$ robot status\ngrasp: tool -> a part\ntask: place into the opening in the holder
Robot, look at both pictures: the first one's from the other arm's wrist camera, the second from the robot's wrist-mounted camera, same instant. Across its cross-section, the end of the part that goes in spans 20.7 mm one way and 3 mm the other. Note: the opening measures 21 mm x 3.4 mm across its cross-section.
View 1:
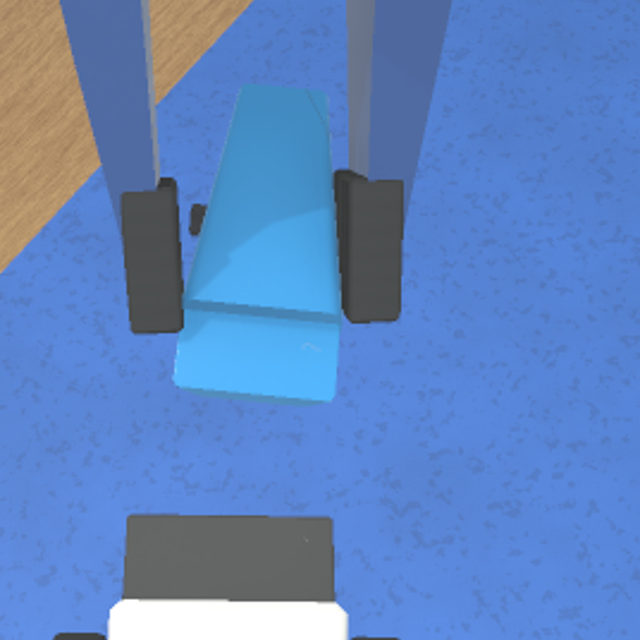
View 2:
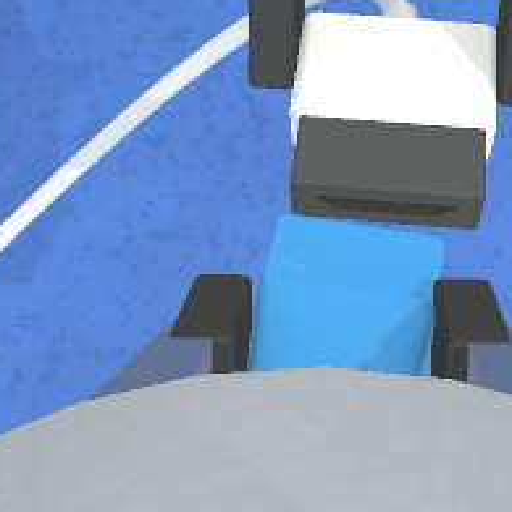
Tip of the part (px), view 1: [252, 397]
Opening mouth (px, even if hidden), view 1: [230, 524]
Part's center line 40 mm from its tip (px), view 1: [279, 130]
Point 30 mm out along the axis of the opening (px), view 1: [233, 332]
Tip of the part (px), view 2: [361, 231]
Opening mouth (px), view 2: [385, 207]
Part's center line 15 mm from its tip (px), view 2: [339, 340]
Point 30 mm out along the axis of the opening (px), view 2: [370, 411]
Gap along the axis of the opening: 12.6 mm
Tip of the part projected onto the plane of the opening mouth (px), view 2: [369, 148]
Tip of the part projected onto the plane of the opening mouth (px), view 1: [252, 491]

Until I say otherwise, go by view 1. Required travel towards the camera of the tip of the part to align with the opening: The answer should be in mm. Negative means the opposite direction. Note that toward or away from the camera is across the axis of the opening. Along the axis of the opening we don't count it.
-15.0

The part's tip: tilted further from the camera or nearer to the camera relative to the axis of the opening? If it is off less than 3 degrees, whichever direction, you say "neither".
Further

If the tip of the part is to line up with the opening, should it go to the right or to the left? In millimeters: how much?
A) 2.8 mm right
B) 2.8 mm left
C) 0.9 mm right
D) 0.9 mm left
B

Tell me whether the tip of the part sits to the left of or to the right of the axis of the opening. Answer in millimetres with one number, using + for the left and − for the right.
-2.8

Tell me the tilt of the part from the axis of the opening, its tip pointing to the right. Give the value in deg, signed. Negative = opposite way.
-5

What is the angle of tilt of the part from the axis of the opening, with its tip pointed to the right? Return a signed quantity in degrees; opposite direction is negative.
-5
